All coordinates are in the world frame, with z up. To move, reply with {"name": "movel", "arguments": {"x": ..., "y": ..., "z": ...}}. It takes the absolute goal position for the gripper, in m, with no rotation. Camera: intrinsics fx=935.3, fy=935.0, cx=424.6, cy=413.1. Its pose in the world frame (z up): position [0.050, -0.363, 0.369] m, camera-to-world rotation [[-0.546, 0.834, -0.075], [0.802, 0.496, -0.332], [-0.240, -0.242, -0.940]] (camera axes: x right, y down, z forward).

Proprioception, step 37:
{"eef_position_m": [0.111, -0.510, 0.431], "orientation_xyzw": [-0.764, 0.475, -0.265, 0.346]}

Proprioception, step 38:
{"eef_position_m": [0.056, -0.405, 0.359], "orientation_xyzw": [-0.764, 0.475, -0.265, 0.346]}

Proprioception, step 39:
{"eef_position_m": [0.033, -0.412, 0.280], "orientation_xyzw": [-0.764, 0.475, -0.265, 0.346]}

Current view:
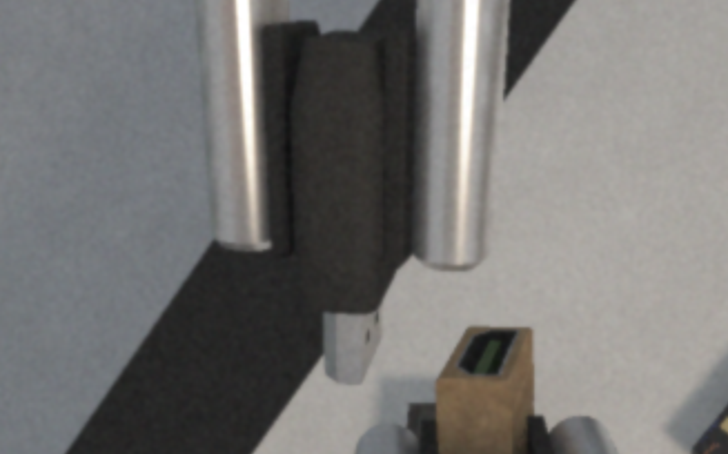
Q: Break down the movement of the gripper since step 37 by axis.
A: [-0.078, 0.098, -0.151]
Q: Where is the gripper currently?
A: [0.033, -0.412, 0.280]
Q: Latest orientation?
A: [-0.764, 0.475, -0.265, 0.346]
